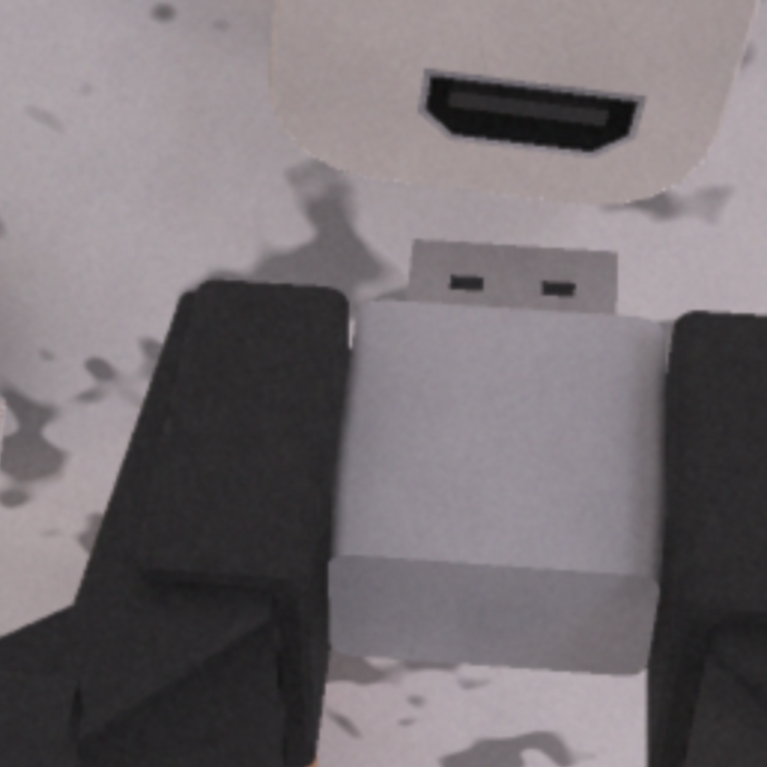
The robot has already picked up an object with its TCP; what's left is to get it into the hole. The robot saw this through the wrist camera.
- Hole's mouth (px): (528, 116)
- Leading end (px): (513, 266)
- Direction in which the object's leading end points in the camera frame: [0.08, -0.72, 0.69]
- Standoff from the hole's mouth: 9.6 mm
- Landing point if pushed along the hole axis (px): (514, 175)
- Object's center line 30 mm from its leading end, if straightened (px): (510, 620)
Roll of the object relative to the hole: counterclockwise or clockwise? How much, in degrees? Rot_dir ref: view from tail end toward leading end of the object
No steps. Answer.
Counterclockwise, 6.6°
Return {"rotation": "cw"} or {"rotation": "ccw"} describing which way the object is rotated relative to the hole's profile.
{"rotation": "ccw"}
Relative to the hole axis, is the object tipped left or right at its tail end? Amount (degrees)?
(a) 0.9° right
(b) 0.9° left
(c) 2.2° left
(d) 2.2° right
c
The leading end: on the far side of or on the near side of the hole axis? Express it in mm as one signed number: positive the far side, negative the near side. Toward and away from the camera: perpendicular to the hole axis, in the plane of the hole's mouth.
5.5
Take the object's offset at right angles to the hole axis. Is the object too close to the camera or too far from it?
Too far
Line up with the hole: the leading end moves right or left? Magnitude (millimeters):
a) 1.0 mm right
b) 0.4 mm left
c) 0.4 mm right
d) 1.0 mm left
a
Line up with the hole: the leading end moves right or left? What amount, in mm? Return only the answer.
Right, 1.0 mm
